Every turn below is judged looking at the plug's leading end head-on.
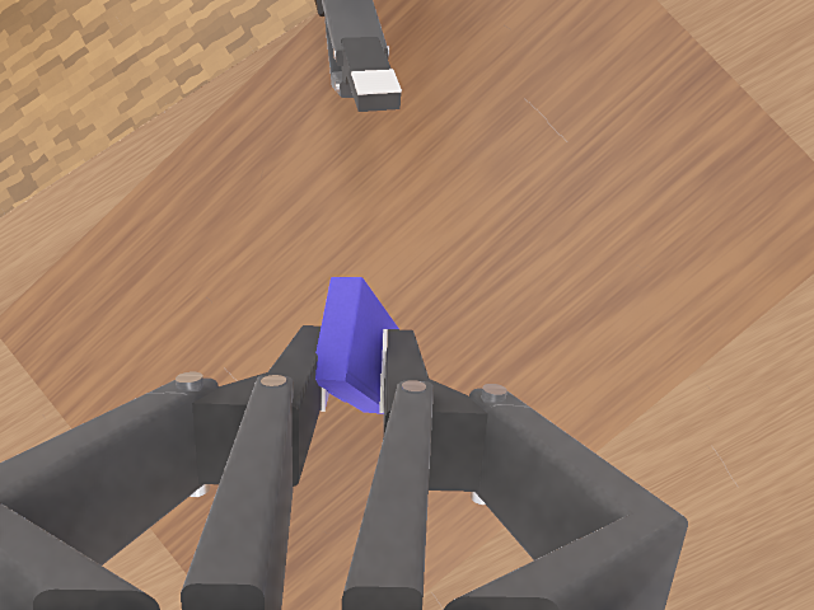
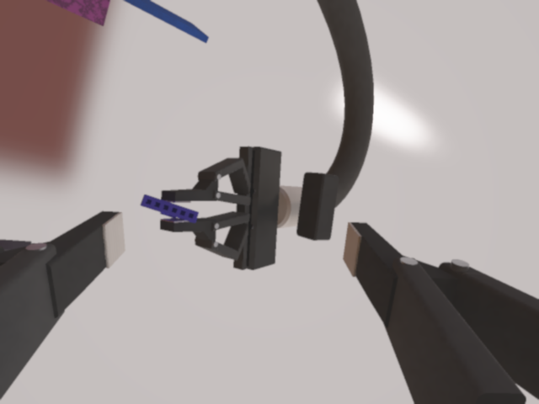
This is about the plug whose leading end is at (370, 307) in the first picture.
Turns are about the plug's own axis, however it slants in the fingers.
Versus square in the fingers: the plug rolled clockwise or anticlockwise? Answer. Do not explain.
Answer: Clockwise

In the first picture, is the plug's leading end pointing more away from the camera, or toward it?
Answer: Away

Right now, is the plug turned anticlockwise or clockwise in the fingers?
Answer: Clockwise
